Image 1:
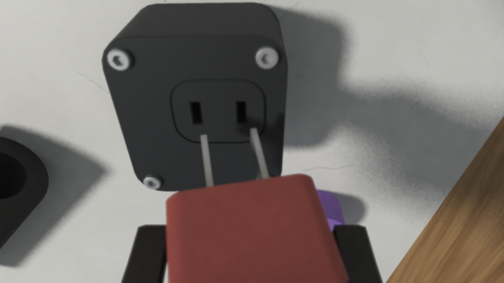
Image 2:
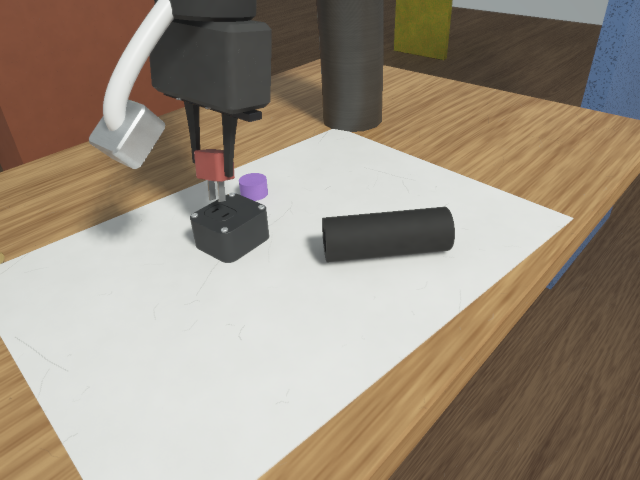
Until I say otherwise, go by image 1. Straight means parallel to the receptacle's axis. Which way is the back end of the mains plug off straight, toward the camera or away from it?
Away from the camera, by 13°.
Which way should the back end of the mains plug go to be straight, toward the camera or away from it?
Toward the camera, by 13°.
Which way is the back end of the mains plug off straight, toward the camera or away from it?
Away from the camera, by 13°.
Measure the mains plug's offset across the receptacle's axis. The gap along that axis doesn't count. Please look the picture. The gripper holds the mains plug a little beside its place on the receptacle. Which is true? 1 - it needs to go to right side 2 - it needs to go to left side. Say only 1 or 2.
2
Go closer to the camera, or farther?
Closer.
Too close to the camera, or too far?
Too far.
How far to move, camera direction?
1.0 mm toward the camera.
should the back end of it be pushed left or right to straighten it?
left
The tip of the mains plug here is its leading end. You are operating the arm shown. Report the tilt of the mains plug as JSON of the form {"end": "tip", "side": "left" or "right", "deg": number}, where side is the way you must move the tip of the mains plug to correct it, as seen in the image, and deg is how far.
{"end": "tip", "side": "right", "deg": 13}
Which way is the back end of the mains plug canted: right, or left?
It's canted right.
